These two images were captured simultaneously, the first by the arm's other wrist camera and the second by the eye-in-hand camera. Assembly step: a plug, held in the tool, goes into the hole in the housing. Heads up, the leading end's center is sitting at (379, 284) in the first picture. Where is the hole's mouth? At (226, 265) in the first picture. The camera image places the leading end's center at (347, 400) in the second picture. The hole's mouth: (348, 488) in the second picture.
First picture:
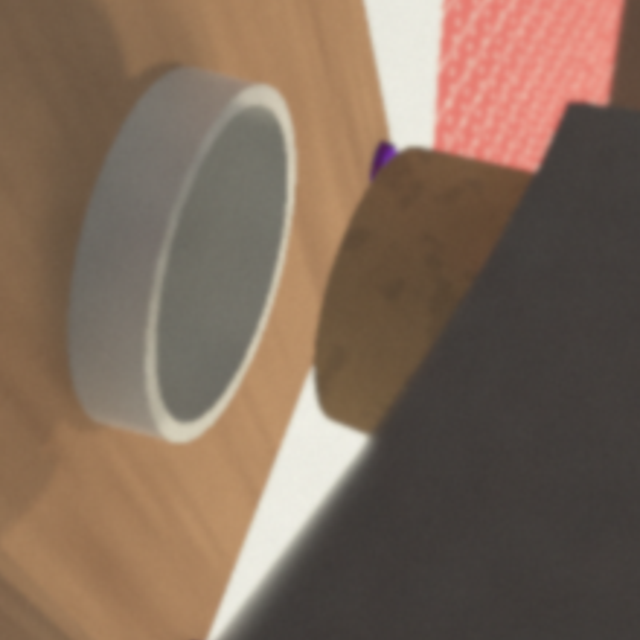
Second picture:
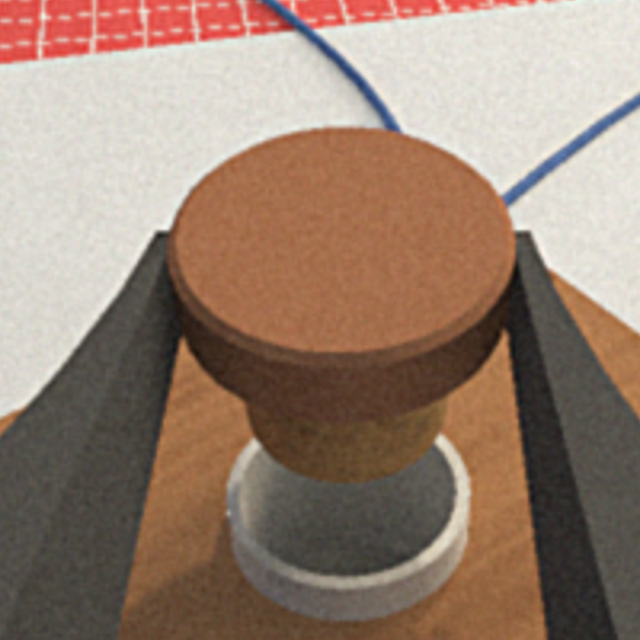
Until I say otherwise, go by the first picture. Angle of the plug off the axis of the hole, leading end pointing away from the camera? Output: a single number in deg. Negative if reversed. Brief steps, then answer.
If it were straight, the plug would be seen about 76° from end-on
It's seen about 71° from end-on
Its tail end leans 76 - 71 = 5° nearer to the camera, so its leading end points further from the camera
=> +5
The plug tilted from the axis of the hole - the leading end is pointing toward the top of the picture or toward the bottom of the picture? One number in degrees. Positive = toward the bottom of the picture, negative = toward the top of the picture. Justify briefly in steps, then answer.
Leading end at (379, 284)
10 mm back along its center line: (494, 321)
If it were straight, that would be at (499, 315)
The difference has a component of 7.0 px toward the bottom of the picture
At about 12.55 px/mm, that's 7.0 / 12.55 = 0.6 mm
Its tail end leans asin(0.6 / 10) = 3° that way, so its leading end points toward the top of the picture
=> -3
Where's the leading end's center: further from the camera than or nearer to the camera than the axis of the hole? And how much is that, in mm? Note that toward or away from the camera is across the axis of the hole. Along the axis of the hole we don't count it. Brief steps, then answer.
The first picture: leading end at (379, 284), hole at (226, 265)
The second picture: leading end at (347, 400), hole at (348, 488)
Let g be the gap along the axis, d the offset away from the first picture's camera, and s the offset downward in the first picture
s ≈ -1.5 mm
In the first picture it looks 11.9 mm out along the axis: 0.95 g + 0.32 d = 11.9
In the second picture it looks 0.2 mm across the axis (right is positive): 0.53 d + 0.85 s = 0.2
Solving: g = 11.6 mm, d = 2.8 mm
=> 2.8 mm further
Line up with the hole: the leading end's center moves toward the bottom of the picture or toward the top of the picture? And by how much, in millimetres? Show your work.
Leading end at (379, 284), hole at (226, 265)
Gap along the axis ≈ 11.6 mm
Pushed straight in, it lands at (242, 250)
Its miss has a component of 18.2 px toward the top of the picture
Scale that way ≈ 12.5 px/mm
Offset = 18.2 / 12.5 = 1.5 mm
=> 1.5 mm down
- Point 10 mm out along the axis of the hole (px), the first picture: (347, 295)
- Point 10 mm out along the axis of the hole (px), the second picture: (346, 430)
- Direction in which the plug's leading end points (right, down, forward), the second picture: [0.00, 0.70, 0.72]
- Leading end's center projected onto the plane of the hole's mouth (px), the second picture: (349, 468)
